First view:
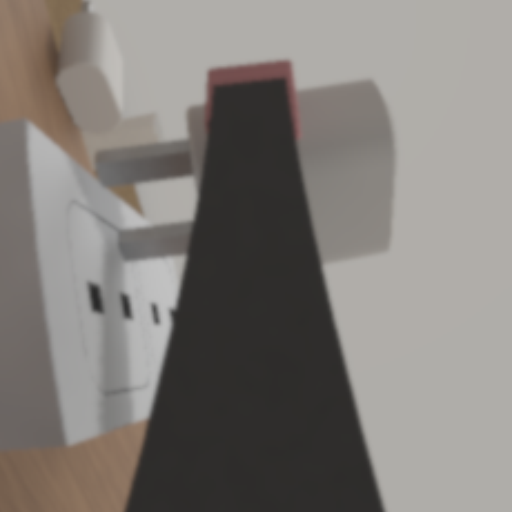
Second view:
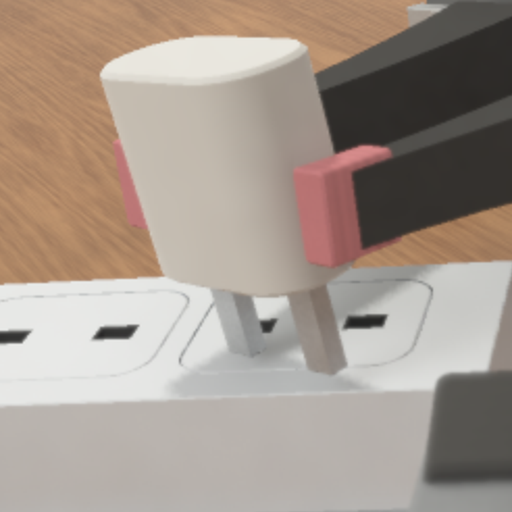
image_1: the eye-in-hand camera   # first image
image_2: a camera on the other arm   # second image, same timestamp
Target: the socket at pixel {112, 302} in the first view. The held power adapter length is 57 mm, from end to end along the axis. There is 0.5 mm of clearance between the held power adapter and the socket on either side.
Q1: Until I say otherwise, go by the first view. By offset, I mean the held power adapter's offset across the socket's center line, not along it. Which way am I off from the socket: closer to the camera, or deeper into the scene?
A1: Deeper into the scene.
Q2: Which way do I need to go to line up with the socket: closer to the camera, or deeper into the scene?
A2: Closer to the camera.
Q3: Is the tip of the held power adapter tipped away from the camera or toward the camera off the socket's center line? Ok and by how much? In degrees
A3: Toward, 4.6°
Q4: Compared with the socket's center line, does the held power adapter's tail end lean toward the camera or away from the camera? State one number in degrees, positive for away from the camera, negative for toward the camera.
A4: 4.6
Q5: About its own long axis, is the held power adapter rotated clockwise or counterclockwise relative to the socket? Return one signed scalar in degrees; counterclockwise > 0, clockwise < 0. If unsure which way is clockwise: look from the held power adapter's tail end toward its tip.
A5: -33.8
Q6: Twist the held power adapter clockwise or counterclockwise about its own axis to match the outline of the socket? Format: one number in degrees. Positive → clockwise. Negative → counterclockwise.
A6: -33.8
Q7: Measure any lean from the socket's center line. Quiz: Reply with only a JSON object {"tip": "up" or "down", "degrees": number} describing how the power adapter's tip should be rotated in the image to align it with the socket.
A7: {"tip": "down", "degrees": 3.4}
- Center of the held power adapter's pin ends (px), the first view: (109, 209)
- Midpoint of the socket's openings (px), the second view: (309, 324)
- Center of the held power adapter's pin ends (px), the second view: (287, 360)
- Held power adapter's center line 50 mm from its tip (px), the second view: (211, 95)
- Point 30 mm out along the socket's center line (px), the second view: (281, 179)
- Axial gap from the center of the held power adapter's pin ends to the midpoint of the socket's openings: 2 mm
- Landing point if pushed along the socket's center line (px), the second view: (290, 372)
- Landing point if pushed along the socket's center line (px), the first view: (98, 212)
